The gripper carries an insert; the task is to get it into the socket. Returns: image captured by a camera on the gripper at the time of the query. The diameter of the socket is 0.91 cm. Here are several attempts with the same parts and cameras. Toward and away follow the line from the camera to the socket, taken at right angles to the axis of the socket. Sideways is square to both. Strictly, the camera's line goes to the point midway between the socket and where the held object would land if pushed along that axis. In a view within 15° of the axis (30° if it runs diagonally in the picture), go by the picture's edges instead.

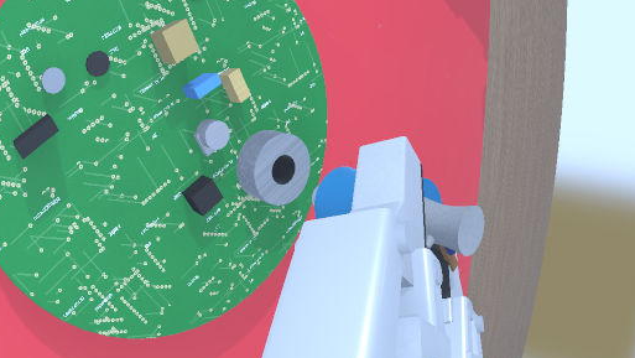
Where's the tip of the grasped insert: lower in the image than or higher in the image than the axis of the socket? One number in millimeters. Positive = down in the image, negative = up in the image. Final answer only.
4.2

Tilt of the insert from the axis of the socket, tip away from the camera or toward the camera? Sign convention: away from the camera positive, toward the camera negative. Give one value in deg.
7
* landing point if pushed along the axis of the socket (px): x=283, y=184

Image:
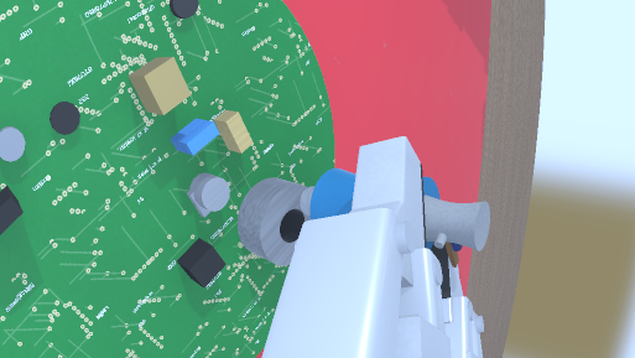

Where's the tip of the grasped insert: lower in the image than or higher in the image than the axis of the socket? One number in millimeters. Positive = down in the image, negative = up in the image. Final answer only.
-7.6

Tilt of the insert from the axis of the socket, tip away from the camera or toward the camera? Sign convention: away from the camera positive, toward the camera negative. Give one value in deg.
0
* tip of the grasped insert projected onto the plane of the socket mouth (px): x=306, y=200

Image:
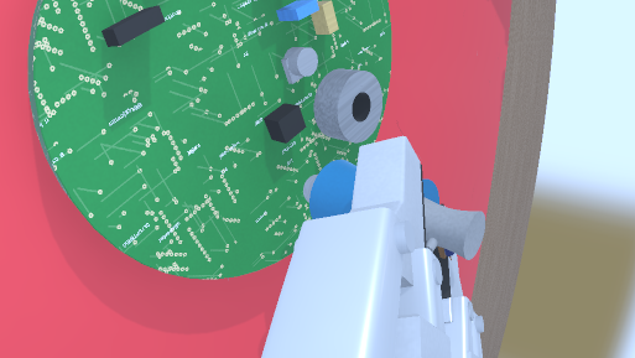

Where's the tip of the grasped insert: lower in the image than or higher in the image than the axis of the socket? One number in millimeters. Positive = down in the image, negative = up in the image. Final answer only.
25.5

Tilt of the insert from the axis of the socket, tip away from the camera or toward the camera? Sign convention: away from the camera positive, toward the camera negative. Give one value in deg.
2
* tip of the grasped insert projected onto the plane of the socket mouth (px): x=307, y=186

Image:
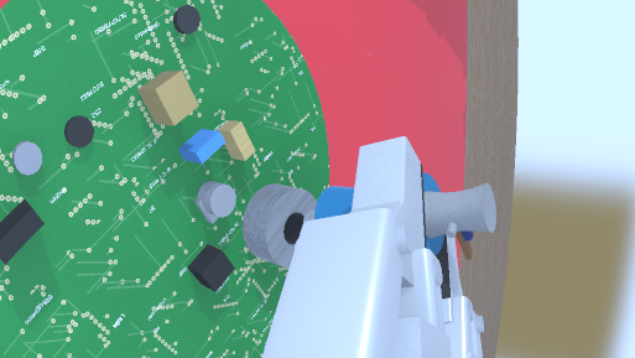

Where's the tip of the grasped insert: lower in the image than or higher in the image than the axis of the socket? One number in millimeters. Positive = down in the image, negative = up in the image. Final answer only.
-2.1
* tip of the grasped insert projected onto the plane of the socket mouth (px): x=294, y=220

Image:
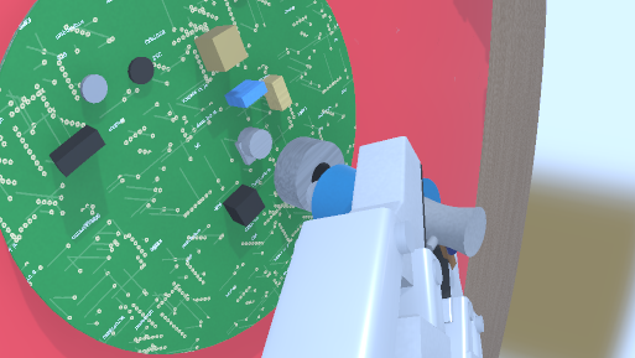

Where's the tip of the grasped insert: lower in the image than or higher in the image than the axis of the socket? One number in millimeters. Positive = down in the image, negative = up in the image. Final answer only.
5.1

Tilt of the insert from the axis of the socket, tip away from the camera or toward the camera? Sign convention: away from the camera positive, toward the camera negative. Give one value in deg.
5
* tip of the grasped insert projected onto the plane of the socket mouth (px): x=296, y=188

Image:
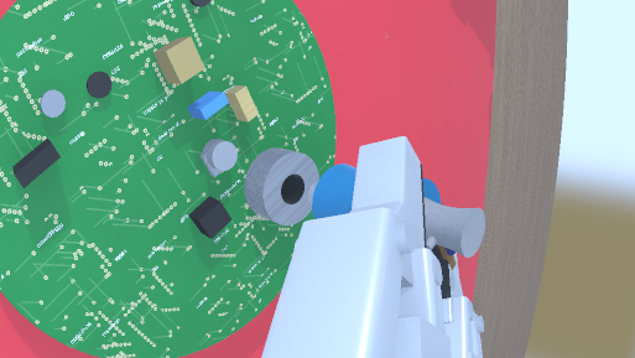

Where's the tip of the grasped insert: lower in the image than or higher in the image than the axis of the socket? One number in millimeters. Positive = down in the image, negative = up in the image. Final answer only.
-1.0

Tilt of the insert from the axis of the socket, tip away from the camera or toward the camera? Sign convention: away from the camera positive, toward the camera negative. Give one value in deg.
3
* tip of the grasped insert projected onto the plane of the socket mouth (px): x=290, y=185
